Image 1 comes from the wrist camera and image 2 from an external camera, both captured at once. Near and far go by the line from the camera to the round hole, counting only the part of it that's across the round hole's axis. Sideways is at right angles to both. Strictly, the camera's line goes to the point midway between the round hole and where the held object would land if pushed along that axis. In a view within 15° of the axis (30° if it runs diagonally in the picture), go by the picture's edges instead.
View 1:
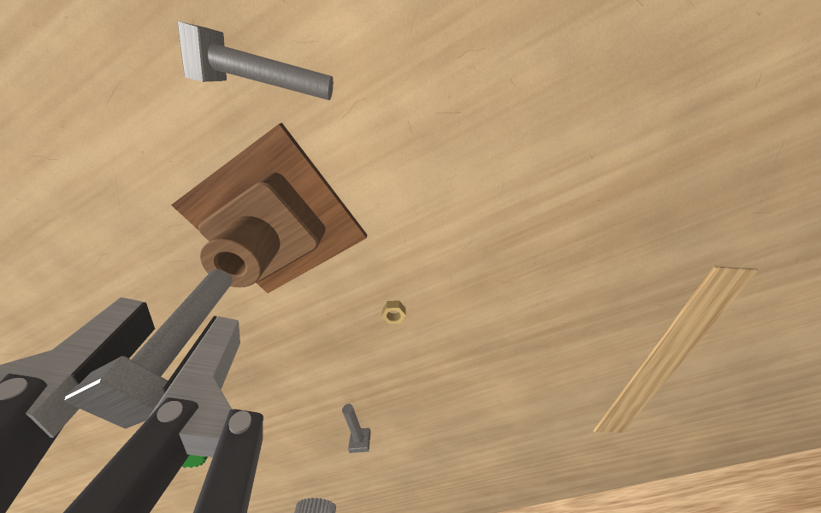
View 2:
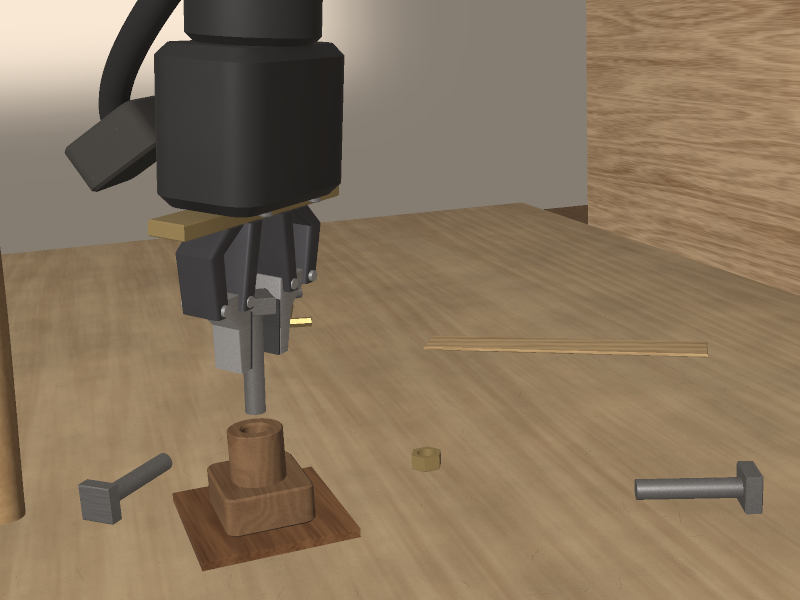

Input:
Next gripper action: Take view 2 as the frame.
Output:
Swing the grasped peg's rear end 3 deg left, pivoting on its tip. Shift the grasped peg 0.9 mm left. Then guide it straight in.
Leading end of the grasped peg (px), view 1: (220,278)
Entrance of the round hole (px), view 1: (230,265)
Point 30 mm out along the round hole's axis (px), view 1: (181,318)
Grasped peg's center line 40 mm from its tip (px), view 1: (142,373)
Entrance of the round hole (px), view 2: (254,427)
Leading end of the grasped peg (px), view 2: (255,411)
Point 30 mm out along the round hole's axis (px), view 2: (248,357)
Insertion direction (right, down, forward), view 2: [0.05, 0.97, 0.24]
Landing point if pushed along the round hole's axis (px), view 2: (257,428)
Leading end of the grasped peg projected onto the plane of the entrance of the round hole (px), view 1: (230,267)
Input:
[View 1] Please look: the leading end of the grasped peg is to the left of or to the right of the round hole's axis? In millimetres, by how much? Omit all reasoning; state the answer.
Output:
Right, 0.6 mm
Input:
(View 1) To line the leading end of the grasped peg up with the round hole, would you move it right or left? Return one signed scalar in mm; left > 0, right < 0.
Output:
0.6
